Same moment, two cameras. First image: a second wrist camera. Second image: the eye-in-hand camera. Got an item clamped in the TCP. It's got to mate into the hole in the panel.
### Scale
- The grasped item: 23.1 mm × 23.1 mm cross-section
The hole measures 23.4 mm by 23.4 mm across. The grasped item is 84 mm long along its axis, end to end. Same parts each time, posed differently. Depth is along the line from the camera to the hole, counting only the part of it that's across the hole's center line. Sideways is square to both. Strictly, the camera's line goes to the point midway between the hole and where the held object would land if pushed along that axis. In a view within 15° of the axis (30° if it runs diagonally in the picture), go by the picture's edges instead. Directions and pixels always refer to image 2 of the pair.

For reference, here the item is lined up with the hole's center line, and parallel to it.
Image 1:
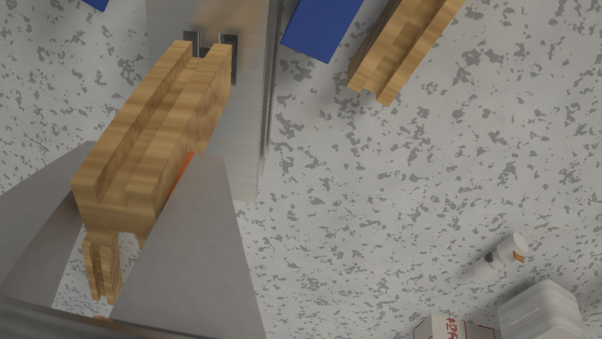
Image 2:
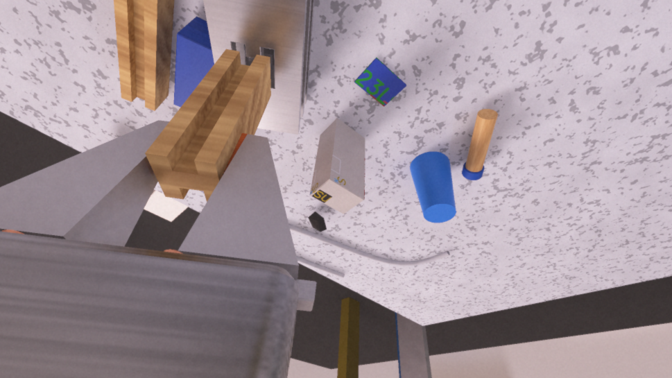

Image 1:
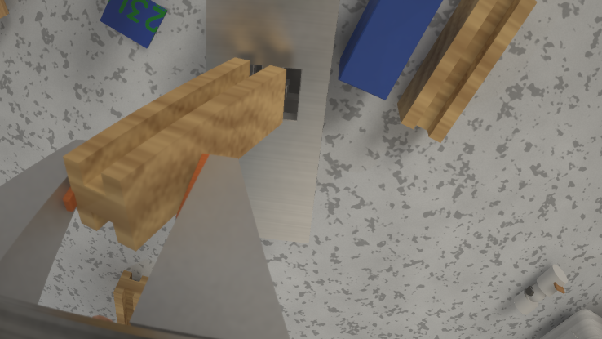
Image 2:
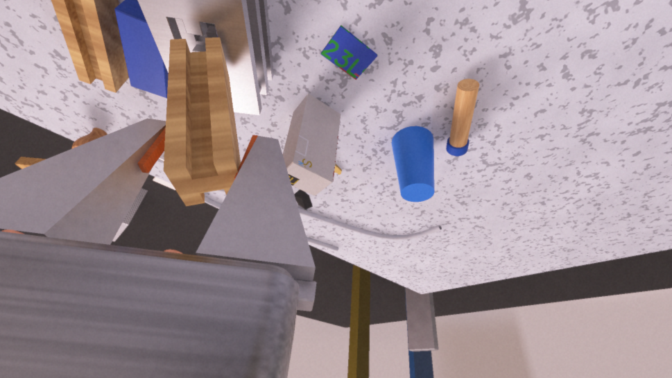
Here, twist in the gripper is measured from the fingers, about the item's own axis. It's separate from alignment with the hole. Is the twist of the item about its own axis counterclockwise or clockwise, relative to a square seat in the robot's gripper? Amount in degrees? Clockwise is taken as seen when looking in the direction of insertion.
Counterclockwise, 3°
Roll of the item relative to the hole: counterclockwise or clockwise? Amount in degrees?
0°
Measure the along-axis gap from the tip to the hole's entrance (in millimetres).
7.6 mm

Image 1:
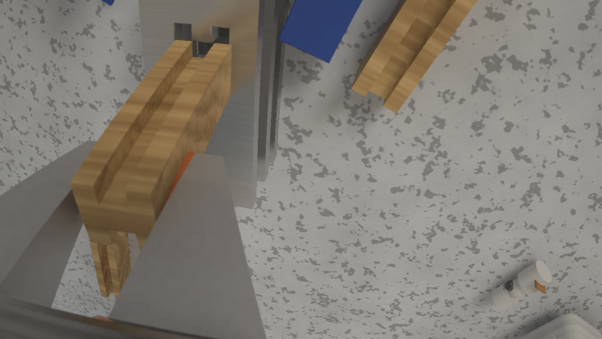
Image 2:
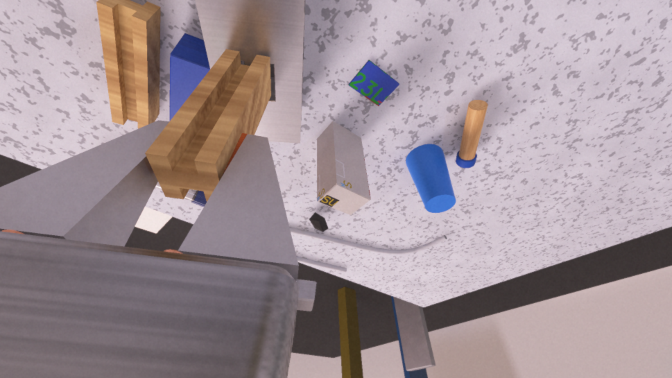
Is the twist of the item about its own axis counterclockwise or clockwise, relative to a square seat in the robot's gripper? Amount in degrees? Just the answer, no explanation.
0°
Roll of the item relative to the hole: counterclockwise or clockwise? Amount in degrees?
Clockwise, 1°
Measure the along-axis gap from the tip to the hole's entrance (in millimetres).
1.7 mm
